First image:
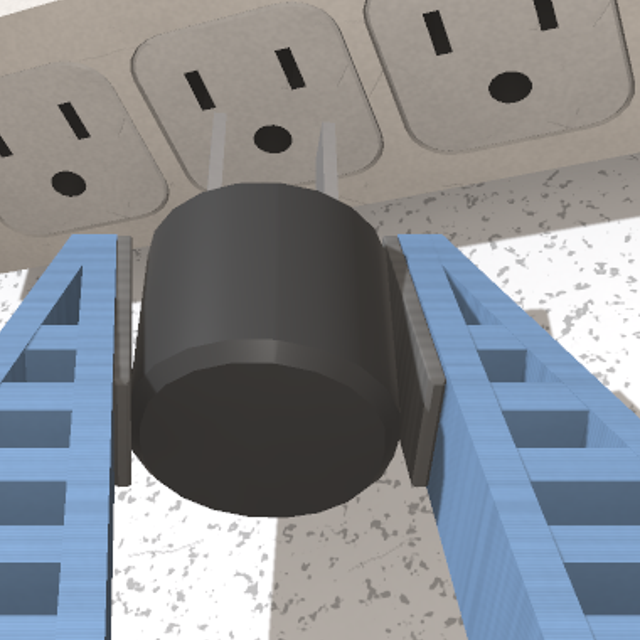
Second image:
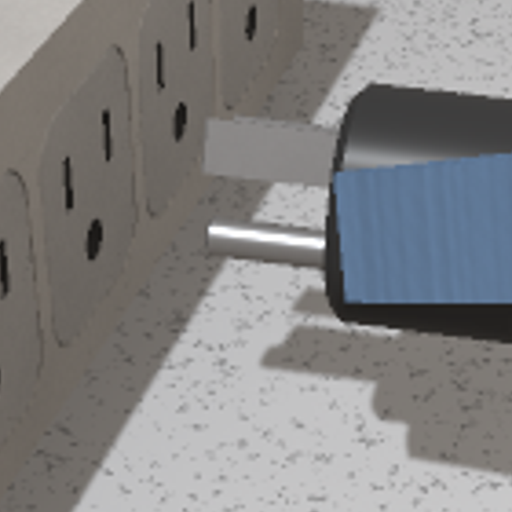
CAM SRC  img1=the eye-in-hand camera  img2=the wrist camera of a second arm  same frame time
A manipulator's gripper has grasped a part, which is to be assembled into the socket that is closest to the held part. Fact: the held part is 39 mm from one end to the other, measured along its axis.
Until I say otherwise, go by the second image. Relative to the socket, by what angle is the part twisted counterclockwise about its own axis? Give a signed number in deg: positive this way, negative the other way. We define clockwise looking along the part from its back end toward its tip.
-25
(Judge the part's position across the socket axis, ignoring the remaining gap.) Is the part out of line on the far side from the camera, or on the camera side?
On the far side from the camera, 1 mm.
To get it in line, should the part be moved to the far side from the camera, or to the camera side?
To the camera side, 1 mm.
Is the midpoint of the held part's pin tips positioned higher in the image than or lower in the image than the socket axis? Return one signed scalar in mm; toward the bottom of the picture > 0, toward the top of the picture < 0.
-3
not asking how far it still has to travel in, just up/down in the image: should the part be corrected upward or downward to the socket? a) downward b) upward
a
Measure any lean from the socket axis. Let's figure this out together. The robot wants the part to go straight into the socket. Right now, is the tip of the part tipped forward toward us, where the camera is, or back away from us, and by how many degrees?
Forward toward us, 2 degrees.
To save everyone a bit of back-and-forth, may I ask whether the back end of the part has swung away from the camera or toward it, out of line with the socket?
Away
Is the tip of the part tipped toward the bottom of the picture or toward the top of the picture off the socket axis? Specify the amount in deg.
down, 1°
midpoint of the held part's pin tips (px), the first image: [267, 166]
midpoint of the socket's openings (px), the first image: [258, 108]
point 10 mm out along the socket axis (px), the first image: [252, 159]
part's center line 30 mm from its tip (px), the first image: [262, 367]
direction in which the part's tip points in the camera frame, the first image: [0.11, -0.63, 0.77]
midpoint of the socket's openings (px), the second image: [91, 197]
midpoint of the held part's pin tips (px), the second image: [214, 186]
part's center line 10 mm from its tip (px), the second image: [296, 196]
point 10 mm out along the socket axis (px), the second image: [171, 209]
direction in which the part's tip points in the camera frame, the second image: [-0.98, -0.13, 0.11]
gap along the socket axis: 14 mm
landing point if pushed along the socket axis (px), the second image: [99, 169]
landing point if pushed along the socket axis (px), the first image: [274, 91]
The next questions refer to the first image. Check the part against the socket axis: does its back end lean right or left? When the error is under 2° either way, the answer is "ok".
right
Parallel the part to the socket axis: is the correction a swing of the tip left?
no
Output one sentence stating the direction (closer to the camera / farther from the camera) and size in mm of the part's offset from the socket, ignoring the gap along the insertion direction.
The part is 3 mm closer to the camera.
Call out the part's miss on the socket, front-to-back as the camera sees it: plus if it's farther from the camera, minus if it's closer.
-3 mm
